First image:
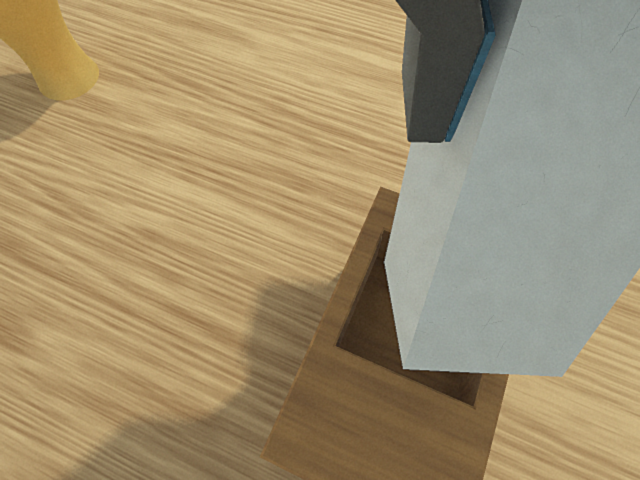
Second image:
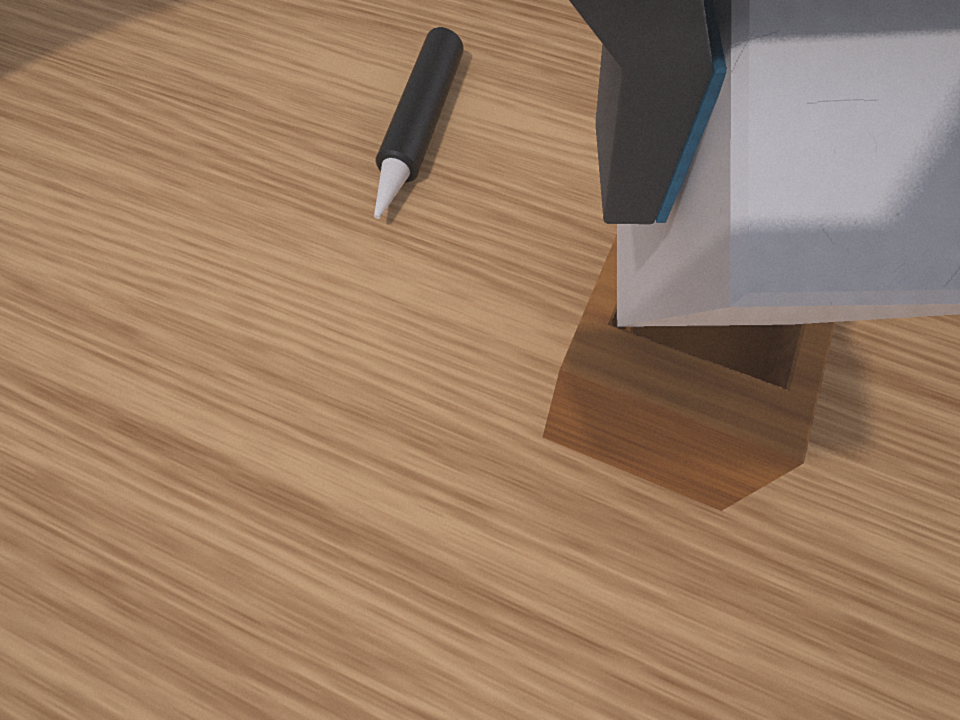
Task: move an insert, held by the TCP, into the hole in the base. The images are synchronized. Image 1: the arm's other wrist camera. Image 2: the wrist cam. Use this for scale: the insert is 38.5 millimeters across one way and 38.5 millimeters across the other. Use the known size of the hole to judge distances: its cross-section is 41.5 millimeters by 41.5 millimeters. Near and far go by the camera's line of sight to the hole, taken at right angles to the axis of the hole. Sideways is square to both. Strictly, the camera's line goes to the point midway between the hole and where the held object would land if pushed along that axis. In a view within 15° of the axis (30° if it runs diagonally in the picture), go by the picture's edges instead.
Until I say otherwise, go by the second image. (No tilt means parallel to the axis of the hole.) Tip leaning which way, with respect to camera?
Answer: Away from the camera.
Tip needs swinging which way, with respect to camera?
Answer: Toward the camera.
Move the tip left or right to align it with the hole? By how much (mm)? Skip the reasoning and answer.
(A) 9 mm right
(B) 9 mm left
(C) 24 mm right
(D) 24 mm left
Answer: A
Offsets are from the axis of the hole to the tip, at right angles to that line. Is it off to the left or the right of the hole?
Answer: left
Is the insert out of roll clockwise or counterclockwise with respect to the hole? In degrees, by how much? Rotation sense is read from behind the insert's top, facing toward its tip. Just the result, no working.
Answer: 23° counterclockwise
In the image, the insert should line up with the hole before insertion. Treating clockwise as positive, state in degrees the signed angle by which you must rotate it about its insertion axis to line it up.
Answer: +23°
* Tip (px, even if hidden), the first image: x=461, y=315
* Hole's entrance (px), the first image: x=425, y=309
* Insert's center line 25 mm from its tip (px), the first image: x=490, y=244
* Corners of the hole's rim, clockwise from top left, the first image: x=384, y=229, x=509, y=276, x=474, y=406, x=335, y=345
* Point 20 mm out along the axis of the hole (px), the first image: x=441, y=288
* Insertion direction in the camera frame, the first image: [0.02, 0.42, 0.91]
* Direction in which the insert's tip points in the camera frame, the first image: [-0.08, 0.79, 0.61]
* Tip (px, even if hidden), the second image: x=701, y=242
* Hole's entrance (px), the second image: x=719, y=284
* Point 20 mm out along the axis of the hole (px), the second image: x=751, y=234
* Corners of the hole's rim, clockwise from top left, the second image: x=661, y=196, x=822, y=247, x=787, y=388, x=610, y=323
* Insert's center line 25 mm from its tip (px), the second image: x=735, y=221
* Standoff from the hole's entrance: 11 mm
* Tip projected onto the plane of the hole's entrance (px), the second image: x=687, y=268
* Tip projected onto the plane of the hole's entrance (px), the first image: x=450, y=325
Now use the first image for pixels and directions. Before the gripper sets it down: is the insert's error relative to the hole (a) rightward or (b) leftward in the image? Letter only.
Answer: a
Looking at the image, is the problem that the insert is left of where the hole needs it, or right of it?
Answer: It's right of it.
